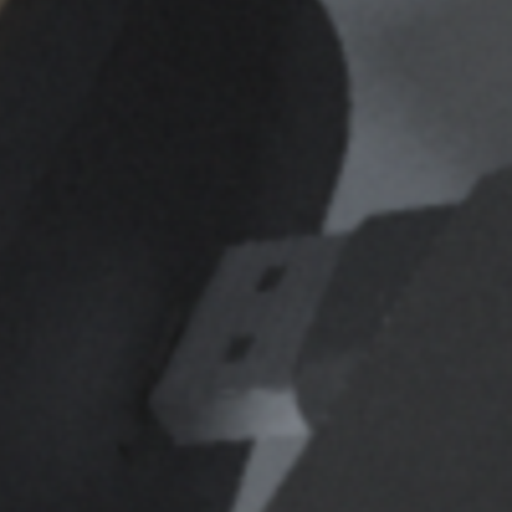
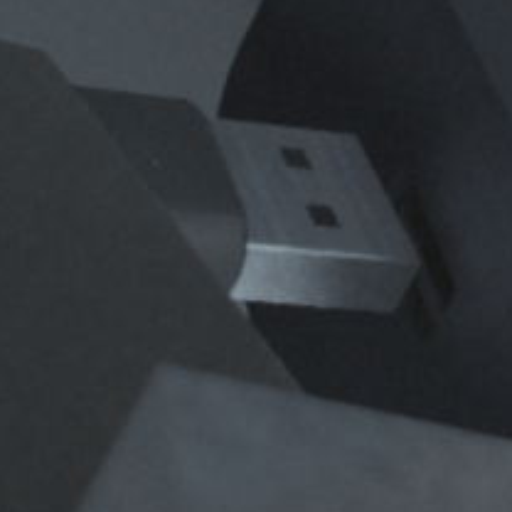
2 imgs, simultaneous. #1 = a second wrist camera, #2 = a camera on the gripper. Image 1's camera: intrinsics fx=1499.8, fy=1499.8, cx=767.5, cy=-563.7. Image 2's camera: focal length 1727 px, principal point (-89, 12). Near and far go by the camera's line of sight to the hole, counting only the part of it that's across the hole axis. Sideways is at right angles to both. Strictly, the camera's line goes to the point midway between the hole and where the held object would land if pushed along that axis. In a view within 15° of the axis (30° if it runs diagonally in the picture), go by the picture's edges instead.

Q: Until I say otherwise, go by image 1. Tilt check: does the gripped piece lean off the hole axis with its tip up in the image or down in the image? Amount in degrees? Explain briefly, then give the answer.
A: Tip at (202, 341)
10 mm back along its center line: (322, 328)
If it were straight, that would be at (330, 315)
The difference has a component of 11.3 px down in the image
At about 16.28 px/mm, that's 11.3 / 16.28 = 0.7 mm
Its rear end leans asin(0.7 / 10) = 4° that way, so its tip points up in the image
Answer: Up, 4°
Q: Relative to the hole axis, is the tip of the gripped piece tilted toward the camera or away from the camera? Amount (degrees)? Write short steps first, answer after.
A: Tip at (202, 341)
10 mm back along its center line: (322, 328)
If it were straight, that would be at (330, 315)
The difference has a component of 7.7 px toward the camera
At about 7.18 px/mm, that's 7.7 / 7.18 = 1.1 mm
Its rear end leans asin(1.1 / 10) = 6° that way, so its tip points away from the camera
Answer: Away, 6°
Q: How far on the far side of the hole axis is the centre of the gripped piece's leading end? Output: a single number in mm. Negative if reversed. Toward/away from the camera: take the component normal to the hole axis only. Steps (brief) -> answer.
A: Image 1: tip at (202, 341), hole at (167, 381)
Image 2: tip at (375, 221), hole at (412, 251)
Let g be the gap along the axis, d the offset away from image 1's camera, and s the offset downward in image 1
s ≈ -2.0 mm
In image 1 it looks 2.3 mm out along the axis: 0.84 g + 0.55 d = 2.3
In image 2 it looks -1.3 mm across the axis (down is positive): -1.0 d - 0.05 s = -1.3
Solving: g = 1.8 mm, d = 1.4 mm
Answer: 1.4
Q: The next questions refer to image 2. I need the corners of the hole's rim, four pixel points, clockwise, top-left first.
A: (403, 161), (457, 292), (422, 347), (372, 215)
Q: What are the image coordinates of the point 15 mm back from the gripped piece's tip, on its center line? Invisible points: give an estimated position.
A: (159, 198)
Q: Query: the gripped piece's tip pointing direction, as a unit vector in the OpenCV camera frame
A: [0.96, 0.13, 0.26]
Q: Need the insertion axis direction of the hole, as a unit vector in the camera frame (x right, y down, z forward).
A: [0.96, 0.23, 0.18]
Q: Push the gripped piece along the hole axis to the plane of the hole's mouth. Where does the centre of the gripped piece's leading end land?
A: (401, 227)
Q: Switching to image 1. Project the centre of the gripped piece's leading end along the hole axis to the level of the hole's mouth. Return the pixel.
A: (179, 346)
